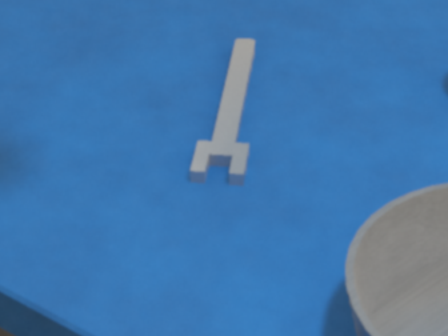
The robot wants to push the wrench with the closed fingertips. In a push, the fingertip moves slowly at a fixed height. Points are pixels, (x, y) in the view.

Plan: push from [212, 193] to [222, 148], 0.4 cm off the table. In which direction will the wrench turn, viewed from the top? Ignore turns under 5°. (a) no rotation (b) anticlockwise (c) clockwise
a
